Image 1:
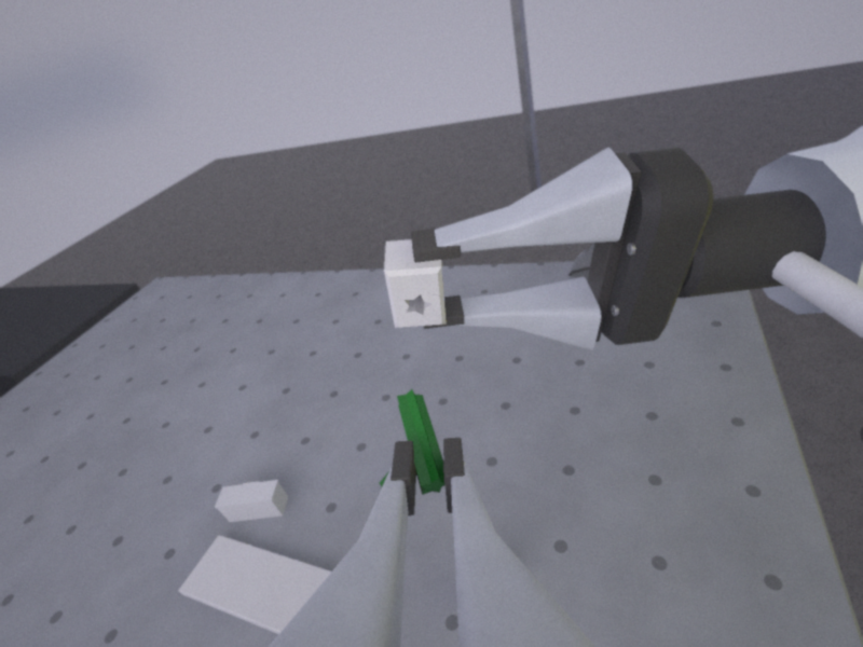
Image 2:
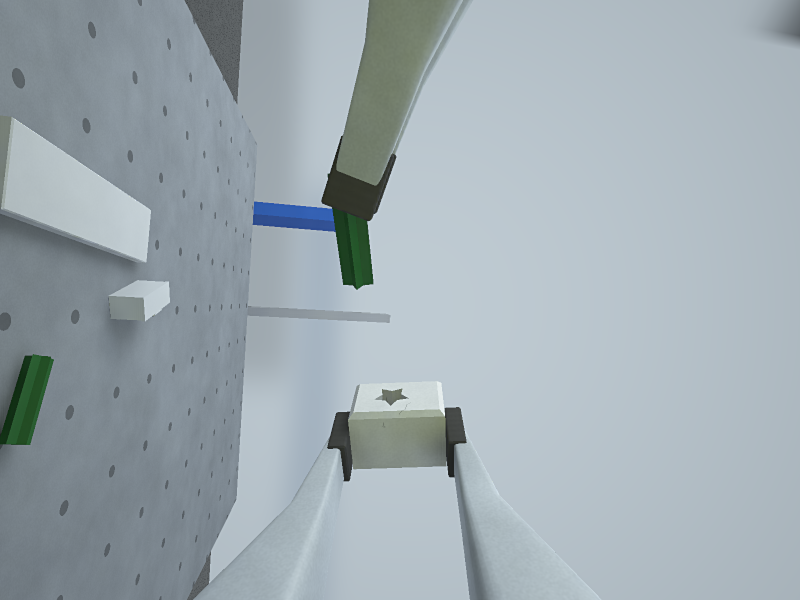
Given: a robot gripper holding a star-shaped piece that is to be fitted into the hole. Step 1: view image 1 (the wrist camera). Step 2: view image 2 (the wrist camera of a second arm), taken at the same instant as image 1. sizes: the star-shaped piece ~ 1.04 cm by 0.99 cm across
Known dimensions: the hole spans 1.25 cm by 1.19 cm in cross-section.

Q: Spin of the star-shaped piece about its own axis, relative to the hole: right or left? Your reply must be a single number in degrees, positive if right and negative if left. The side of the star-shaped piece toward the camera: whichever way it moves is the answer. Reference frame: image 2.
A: -2

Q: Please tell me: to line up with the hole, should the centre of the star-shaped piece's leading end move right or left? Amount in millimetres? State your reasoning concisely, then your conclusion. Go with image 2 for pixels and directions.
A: Leading end at (359, 282), hole at (391, 396)
Gap along the axis ≈ 41.6 mm
Pushed straight in, it lands at (368, 390)
Its miss has a component of 22.6 px left
Scale that way ≈ 2.76 px/mm
Offset = 22.6 / 2.76 = 8.2 mm
Answer: right, 8.2 mm

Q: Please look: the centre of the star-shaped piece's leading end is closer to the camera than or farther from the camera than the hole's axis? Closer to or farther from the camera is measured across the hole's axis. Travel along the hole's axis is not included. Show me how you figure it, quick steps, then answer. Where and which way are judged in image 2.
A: Image 2: leading end at (359, 282), hole at (391, 396)
Image 1: leading end at (408, 398), hole at (417, 305)
Let g be the gap along the axis, d the offset away from image 2's camera, and s the offset to the right in image 2
s ≈ -8.2 mm
In image 2 it looks 38.6 mm out along the axis: 0.87 g + 0.5 d + 0.01 s = 38.6
In image 1 it looks -3.5 mm across the axis (right is positive): -0.98 d - 0.2 s = -3.5
Solving: g = 41.4 mm, d = 5.2 mm
Answer: farther

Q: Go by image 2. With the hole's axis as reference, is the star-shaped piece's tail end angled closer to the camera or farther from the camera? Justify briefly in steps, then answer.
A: If it were straight, the star-shaped piece would be seen about 75° from end-on
It's seen about 62° from end-on
Its tail end leans 75 - 62 = 13° closer to the camera, so its leading end points farther from the camera
Answer: closer

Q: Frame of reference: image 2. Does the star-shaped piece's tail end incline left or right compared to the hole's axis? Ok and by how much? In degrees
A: left, 1°

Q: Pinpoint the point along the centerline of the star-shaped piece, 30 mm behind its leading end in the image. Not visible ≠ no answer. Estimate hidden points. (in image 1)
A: (428, 467)

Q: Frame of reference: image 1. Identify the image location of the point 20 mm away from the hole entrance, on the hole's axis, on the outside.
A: (417, 339)

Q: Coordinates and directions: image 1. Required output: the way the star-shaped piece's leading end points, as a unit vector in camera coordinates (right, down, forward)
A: [-0.27, -0.68, 0.68]

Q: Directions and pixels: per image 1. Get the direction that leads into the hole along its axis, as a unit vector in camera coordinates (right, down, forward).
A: [-0.04, -0.72, 0.70]

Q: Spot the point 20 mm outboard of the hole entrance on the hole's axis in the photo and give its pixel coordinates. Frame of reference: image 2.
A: (388, 344)

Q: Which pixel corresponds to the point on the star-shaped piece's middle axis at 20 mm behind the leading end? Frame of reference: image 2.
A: (352, 226)

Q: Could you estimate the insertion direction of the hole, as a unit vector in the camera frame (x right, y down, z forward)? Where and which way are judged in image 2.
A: [0.05, 0.95, 0.32]

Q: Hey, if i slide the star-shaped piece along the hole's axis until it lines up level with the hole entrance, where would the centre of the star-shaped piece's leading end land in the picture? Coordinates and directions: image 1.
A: (409, 320)

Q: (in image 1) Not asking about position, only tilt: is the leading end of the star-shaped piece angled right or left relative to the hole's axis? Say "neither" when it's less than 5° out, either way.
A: left

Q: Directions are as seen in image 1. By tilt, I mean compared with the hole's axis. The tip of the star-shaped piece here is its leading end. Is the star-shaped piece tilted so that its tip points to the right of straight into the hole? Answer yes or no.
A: no
